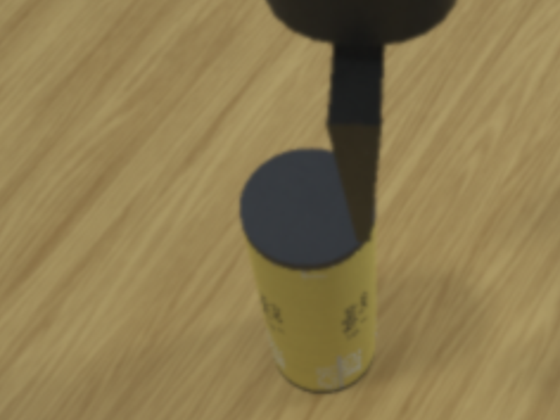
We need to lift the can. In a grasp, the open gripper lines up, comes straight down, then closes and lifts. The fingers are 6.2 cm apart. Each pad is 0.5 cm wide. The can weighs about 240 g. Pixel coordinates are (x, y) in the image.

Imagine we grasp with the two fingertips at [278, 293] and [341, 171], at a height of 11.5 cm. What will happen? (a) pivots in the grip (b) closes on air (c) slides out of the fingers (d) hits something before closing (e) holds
e
